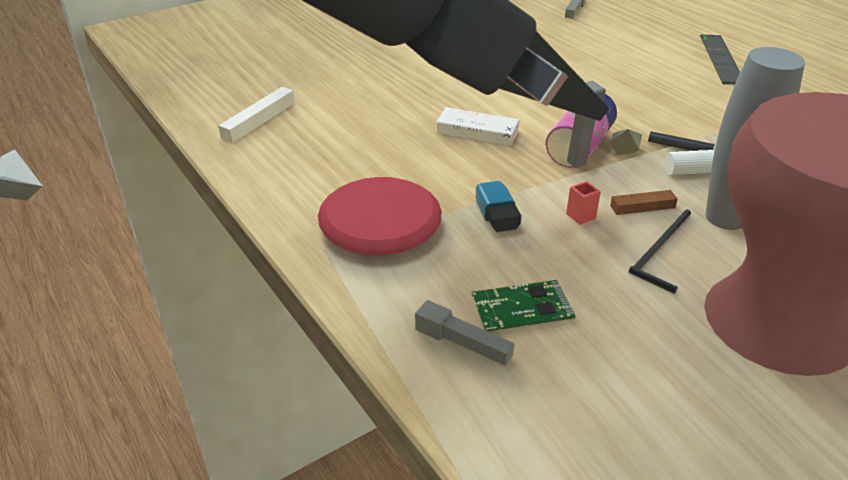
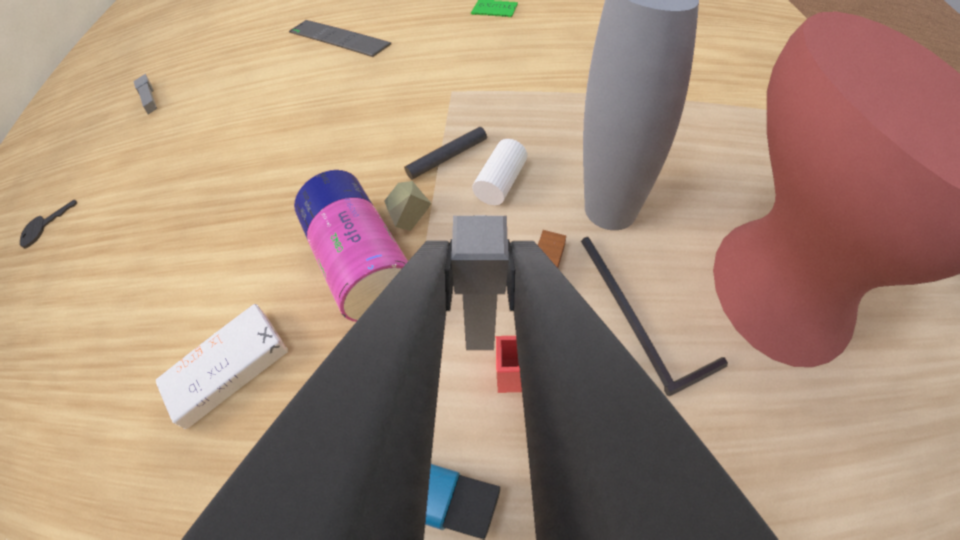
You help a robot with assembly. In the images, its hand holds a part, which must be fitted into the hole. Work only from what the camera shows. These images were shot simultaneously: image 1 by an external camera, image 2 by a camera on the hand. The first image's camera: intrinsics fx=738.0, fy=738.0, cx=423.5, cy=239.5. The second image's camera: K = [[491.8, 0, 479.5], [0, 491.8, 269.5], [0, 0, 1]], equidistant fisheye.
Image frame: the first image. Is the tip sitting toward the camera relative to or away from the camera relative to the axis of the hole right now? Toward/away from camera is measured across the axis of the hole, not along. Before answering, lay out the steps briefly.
The first image: tip at (576, 163), hole at (585, 188)
The second image: tip at (479, 337), hole at (516, 352)
Let g be the gap along the axis, d the offset away from the first image's camera, and s the offset to the right in the first image
s ≈ -8.0 mm
In the first image it looks 15.2 mm out along the axis: 0.83 g + 0.55 d + 0.01 s = 15.2
In the second image it looks -11.7 mm across the axis (right is positive): -0.76 d + 0.65 s = -11.7
Solving: g = 12.7 mm, d = 8.6 mm
Answer: away
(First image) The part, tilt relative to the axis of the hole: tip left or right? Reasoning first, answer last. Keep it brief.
Tip at (576, 163)
50 mm back along its center line: (589, 93)
If it were straight, that would be at (587, 91)
The difference has a component of 2.8 px right
At about 1.72 px/mm, that's 2.8 / 1.72 = 1.6 mm
Its tail end leans asin(1.6 / 50) = 2° that way, so its tip points left
Answer: left
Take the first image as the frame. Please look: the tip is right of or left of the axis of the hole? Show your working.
Tip at (576, 163), hole at (585, 188)
Gap along the axis ≈ 12.6 mm
Pushed straight in, it lands at (574, 179)
Its miss has a component of 12.7 px left
Scale that way ≈ 1.59 px/mm
Offset = 12.7 / 1.59 = 8.0 mm
Answer: left
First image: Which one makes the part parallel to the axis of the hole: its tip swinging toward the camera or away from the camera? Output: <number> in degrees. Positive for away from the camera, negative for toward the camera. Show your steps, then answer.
Tip at (576, 163)
50 mm back along its center line: (589, 93)
If it were straight, that would be at (587, 91)
The difference has a component of 1.7 px toward the camera
At about 0.78 px/mm, that's 1.7 / 0.78 = 2.2 mm
Its tail end leans asin(2.2 / 50) = 3° that way, so its tip points away from the camera
Answer: -3
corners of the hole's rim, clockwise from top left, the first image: (574, 186), (586, 182), (596, 190), (584, 194)
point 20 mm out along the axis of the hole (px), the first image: (589, 161)
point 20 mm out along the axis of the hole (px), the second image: (516, 327)
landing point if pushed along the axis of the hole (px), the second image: (482, 353)
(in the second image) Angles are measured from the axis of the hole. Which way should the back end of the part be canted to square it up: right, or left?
It should be canted left.
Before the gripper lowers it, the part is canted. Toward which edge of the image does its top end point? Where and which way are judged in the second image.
Right
